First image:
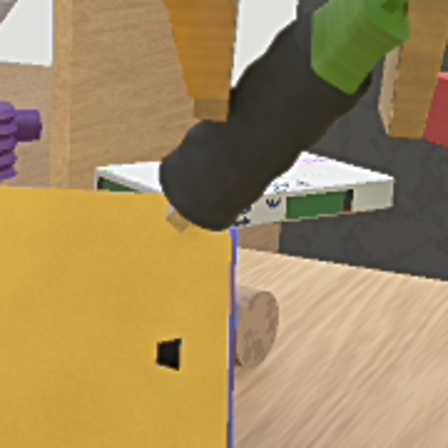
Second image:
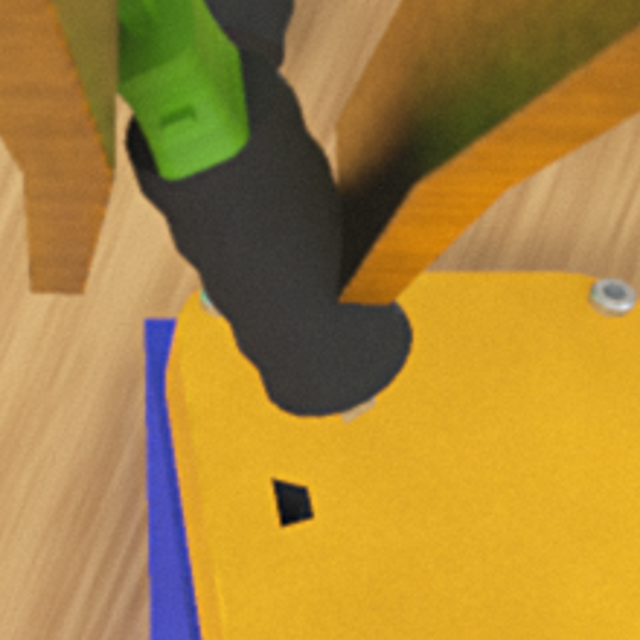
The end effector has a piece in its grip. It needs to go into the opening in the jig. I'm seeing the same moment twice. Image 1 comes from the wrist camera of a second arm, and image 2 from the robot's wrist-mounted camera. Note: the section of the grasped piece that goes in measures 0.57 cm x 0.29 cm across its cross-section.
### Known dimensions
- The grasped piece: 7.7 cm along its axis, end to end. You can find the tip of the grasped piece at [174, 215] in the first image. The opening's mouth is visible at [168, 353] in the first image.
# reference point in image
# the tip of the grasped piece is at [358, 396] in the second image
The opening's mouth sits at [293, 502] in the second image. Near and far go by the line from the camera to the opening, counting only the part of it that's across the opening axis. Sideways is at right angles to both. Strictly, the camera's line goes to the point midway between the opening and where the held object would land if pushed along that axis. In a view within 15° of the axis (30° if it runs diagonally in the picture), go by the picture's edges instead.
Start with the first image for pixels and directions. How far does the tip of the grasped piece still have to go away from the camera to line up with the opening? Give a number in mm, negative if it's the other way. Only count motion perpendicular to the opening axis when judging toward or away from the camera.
-7
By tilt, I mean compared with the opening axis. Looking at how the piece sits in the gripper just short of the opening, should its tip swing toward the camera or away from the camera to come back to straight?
Its tip should swing 2° toward the camera.
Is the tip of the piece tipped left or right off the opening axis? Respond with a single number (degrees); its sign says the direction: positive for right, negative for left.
-32
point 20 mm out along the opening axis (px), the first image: [172, 262]
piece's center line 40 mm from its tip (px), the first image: [355, 30]
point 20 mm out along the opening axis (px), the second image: [337, 366]
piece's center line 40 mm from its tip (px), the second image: [177, 72]
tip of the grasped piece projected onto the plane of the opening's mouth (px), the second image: [304, 553]
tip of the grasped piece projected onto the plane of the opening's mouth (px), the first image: [170, 321]
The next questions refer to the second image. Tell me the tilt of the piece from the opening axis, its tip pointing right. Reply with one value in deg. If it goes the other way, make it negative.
30
